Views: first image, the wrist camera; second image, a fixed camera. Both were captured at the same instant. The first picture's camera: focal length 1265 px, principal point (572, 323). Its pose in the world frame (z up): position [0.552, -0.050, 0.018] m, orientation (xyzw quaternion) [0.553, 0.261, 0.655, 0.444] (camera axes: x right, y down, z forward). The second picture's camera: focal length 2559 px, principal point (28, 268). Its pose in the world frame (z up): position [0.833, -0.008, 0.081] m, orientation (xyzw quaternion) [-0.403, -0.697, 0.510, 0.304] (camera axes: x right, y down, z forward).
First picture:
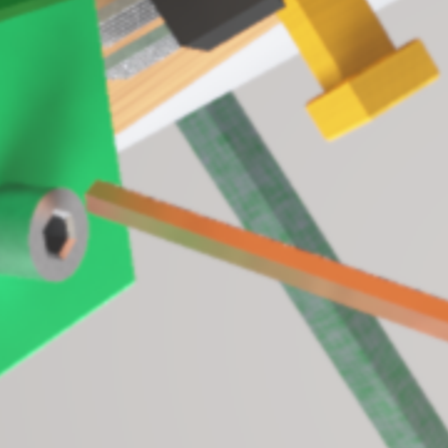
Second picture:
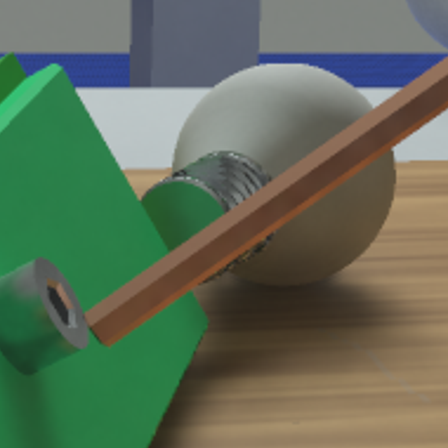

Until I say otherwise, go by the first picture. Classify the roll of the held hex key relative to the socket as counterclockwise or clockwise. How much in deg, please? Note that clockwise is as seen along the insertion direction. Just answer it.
Counterclockwise, 3 degrees
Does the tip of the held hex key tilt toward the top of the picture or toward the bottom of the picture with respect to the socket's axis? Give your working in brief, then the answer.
Tip at (96, 196)
30 mm back along its center line: (381, 297)
If it were straight, that would be at (416, 234)
The difference has a component of 66.4 px toward the bottom of the picture
At about 12.3 px/mm, that's 66.4 / 12.3 = 5.4 mm
Its tail end leans asin(5.4 / 30) = 10° that way, so its tip points toward the top of the picture
So: Up
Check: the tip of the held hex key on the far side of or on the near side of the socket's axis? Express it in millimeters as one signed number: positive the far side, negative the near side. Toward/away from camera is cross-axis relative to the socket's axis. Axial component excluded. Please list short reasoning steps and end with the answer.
The first picture: tip at (96, 196), socket at (59, 235)
The second picture: tip at (94, 331), socket at (61, 302)
Let g be the gap along the axis, d the offset away from the first picture's camera, and s the offset downward in the first picture
s ≈ -3.8 mm
In the first picture it looks 2.6 mm out along the axis: 0.82 g + 0.58 d + 0.01 s = 2.6
In the second picture it looks 1.3 mm out along the axis: 0.95 g - 0.31 d + 0.08 s = 1.3
Solving: g = 2.2 mm, d = 1.5 mm
So: 1.5
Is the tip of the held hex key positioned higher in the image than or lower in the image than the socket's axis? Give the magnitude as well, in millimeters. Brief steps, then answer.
Tip at (96, 196), socket at (59, 235)
Gap along the axis ≈ 2.2 mm
Pushed straight in, it lands at (75, 193)
Its miss has a component of 42.8 px toward the top of the picture
Scale that way ≈ 11.38 px/mm
Offset = 42.8 / 11.38 = 3.8 mm
So: Higher, 3.8 mm
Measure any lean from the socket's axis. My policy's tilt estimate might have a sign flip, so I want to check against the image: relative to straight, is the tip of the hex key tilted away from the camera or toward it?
The tip is tilted away from the camera.
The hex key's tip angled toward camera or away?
away
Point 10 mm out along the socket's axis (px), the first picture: (161, 248)
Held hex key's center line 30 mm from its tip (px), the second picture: (405, 112)
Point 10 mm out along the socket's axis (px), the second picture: (167, 248)
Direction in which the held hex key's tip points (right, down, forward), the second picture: [-0.80, 0.57, 0.15]
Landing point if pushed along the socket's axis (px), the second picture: (71, 343)
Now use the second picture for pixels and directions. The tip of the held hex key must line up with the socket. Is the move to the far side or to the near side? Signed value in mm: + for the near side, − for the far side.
-2.4
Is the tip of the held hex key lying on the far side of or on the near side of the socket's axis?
Near side
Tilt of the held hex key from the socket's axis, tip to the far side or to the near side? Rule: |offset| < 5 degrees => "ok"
Near side
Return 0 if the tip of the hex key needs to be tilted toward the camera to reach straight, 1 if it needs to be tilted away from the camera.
1
